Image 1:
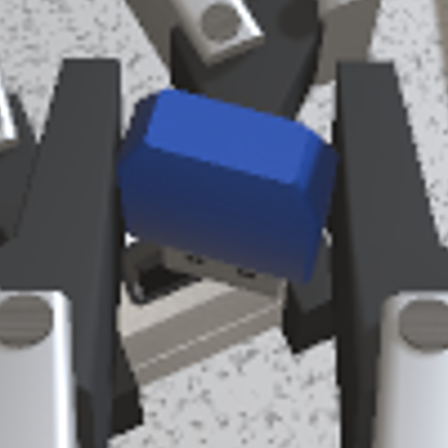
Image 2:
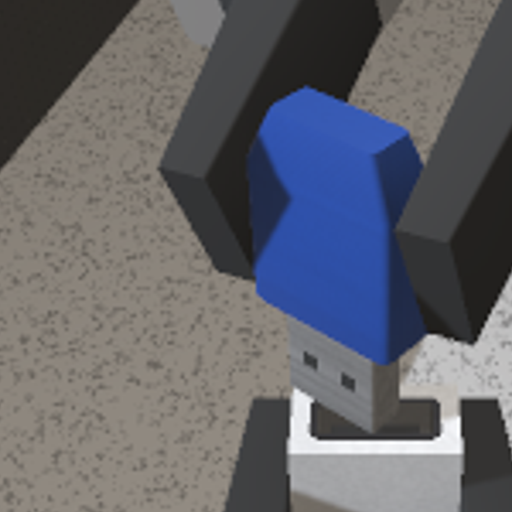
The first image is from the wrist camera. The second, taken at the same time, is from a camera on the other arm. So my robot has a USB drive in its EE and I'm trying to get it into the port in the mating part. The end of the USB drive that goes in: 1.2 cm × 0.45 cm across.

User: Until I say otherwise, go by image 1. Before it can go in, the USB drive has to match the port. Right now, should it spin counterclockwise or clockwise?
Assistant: counterclockwise
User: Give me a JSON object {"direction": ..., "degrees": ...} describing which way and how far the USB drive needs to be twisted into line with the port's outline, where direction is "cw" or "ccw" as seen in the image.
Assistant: {"direction": "ccw", "degrees": 40}
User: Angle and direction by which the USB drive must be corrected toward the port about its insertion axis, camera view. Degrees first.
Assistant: 40° counterclockwise
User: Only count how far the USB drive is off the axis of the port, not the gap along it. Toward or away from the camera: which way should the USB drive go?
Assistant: Away from the camera
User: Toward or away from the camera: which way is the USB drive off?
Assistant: Toward the camera
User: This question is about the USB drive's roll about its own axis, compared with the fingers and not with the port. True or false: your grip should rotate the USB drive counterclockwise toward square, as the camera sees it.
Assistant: True
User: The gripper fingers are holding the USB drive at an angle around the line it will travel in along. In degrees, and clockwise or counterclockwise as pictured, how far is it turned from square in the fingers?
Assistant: 15 degrees, clockwise
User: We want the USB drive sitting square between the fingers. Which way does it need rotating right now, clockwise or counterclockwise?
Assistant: It needs rotating counterclockwise, by 15°.
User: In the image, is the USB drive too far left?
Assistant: No
